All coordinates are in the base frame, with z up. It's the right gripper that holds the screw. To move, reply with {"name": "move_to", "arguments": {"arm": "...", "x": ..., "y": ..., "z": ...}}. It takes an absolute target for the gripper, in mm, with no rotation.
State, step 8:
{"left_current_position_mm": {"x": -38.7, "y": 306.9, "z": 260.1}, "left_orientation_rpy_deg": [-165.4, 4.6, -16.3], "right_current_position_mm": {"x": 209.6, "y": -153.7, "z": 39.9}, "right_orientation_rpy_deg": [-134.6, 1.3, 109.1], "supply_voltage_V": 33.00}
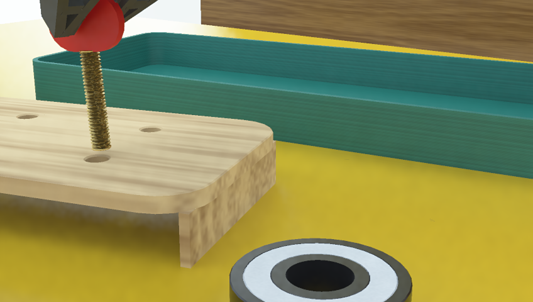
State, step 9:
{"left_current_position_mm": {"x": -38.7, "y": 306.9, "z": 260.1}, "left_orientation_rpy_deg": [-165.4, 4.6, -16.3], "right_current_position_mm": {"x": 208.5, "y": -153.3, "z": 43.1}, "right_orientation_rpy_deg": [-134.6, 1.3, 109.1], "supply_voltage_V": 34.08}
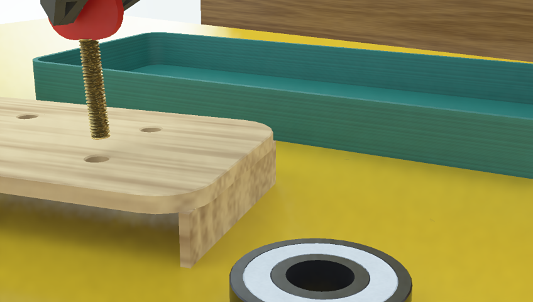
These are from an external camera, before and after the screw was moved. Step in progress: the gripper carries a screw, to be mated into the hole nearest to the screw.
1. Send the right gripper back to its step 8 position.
{"name": "move_to", "arguments": {"arm": "right", "x": 209.6, "y": -153.7, "z": 39.9}}
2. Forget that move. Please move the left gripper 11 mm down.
{"name": "move_to", "arguments": {"arm": "left", "x": -38.7, "y": 306.9, "z": 249.1}}
